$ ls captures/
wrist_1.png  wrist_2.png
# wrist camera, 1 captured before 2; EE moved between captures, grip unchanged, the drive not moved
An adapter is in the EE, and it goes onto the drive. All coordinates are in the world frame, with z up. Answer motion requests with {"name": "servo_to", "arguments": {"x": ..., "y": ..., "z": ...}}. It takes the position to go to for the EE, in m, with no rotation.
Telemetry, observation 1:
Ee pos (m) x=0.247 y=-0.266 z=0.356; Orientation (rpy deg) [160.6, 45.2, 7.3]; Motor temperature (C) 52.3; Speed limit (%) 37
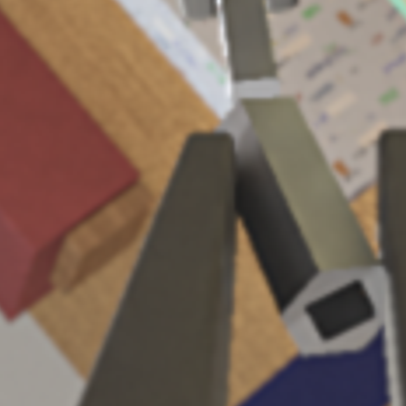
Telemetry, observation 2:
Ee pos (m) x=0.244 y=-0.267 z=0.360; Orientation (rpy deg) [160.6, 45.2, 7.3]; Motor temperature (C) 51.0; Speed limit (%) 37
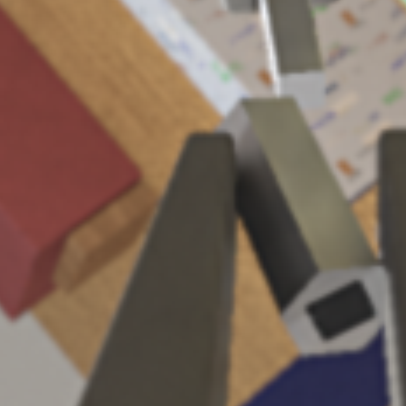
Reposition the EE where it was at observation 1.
{"name": "servo_to", "arguments": {"x": 0.247, "y": -0.266, "z": 0.356}}
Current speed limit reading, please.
37%
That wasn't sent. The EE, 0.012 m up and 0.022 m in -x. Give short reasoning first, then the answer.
Now at x=0.244 y=-0.267 z=0.360
Move by x=-0.022 y=0.000 z=0.012
x: 0.244 - 0.022 = 0.222
y: -0.267 + 0.000 = -0.267
z: 0.360 + 0.012 = 0.372
Answer: {"name": "servo_to", "arguments": {"x": 0.222, "y": -0.267, "z": 0.372}}
